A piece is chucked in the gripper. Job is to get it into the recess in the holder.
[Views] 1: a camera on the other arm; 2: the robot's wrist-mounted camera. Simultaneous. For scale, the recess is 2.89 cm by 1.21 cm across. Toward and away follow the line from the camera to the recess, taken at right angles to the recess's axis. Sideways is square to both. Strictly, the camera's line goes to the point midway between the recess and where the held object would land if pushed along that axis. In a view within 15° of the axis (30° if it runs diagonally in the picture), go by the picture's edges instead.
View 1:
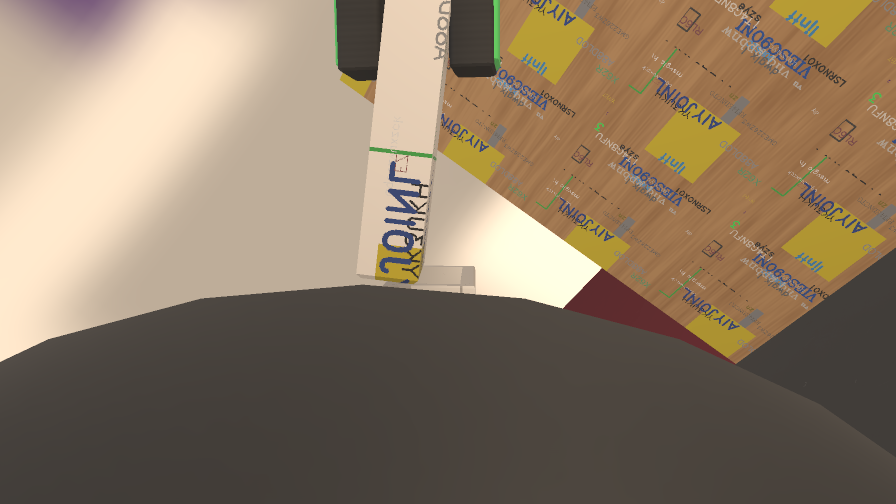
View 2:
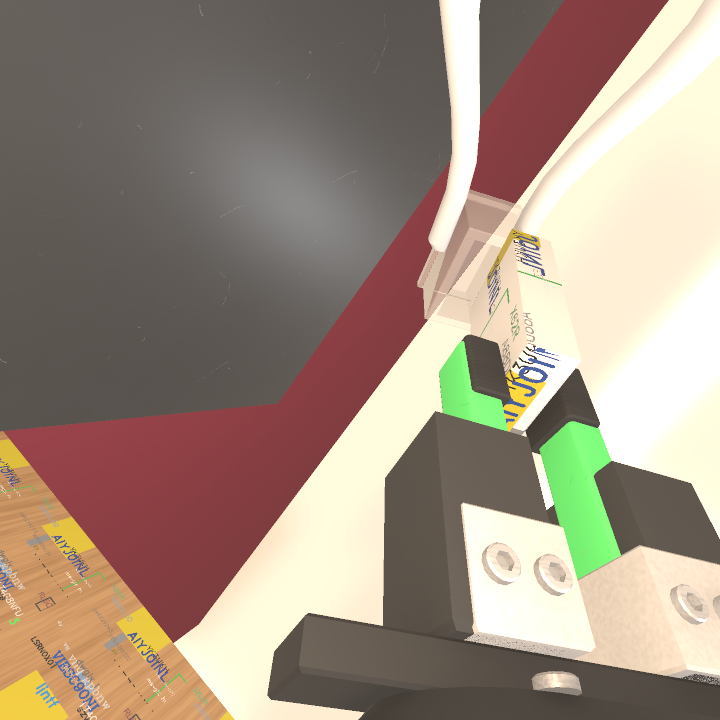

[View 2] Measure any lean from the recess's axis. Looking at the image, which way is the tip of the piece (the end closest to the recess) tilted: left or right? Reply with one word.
right

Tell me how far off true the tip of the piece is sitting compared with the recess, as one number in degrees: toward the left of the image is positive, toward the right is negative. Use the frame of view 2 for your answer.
-5.1°

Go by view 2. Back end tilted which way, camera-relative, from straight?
Toward the camera.

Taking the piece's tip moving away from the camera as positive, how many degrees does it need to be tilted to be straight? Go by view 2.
-4.4°

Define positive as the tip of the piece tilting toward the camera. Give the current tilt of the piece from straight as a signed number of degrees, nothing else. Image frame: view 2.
-4.4

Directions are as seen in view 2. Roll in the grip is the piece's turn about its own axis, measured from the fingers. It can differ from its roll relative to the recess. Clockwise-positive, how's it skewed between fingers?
-5.7°

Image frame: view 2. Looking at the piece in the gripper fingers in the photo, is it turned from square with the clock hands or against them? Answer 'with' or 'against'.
against

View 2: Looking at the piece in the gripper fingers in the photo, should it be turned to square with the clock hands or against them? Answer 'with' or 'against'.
with

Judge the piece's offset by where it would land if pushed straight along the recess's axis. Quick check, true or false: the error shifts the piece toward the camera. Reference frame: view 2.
True

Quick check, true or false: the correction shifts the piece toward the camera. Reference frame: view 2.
False

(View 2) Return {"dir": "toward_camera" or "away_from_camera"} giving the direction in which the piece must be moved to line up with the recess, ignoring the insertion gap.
{"dir": "away_from_camera"}

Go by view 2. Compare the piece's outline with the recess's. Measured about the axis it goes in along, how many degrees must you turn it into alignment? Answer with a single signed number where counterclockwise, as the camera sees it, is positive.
-1.5 degrees

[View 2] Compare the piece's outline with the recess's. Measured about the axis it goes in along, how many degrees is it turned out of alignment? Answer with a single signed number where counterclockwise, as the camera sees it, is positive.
+1.5 degrees

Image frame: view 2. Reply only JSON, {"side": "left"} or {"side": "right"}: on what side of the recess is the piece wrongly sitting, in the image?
{"side": "right"}

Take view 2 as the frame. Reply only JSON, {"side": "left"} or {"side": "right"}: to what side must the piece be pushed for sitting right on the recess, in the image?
{"side": "left"}

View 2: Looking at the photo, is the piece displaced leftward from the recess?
No
